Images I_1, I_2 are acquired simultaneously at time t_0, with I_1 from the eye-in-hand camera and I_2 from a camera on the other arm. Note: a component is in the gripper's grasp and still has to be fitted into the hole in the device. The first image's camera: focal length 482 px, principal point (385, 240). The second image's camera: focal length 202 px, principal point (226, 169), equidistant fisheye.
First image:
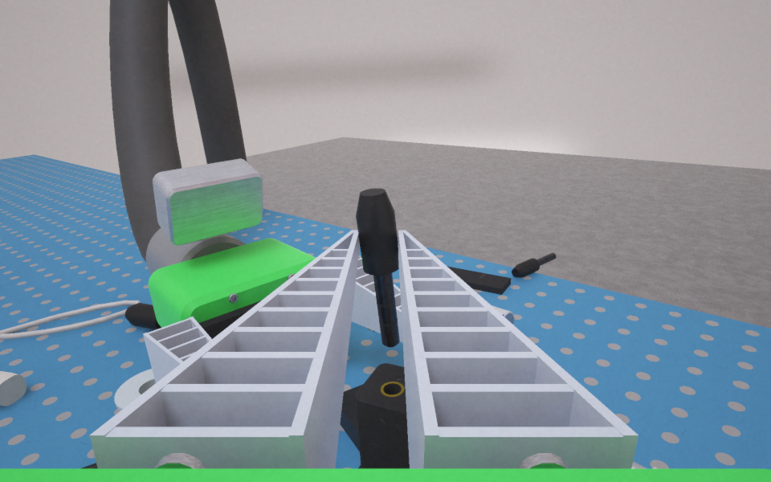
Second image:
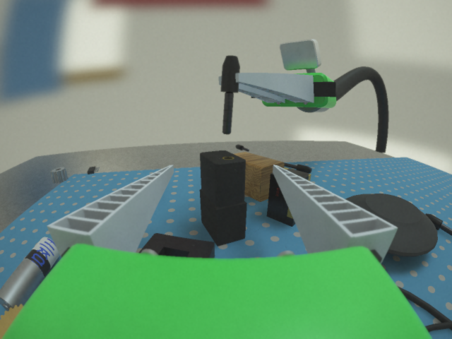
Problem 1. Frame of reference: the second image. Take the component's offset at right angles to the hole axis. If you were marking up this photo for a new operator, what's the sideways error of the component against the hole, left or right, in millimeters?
Left, 1.3 mm
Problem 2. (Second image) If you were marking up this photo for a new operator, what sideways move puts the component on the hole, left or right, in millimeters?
Right, 1.3 mm
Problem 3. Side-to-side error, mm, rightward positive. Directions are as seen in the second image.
-1.3 mm
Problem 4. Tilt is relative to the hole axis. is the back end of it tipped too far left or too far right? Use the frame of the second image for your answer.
right
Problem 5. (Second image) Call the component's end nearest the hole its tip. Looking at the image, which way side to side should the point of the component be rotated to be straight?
Right
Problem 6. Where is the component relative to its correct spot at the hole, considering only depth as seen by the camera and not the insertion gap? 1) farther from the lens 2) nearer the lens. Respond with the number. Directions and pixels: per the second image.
2
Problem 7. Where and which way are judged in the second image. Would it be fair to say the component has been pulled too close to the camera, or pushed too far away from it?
pulled
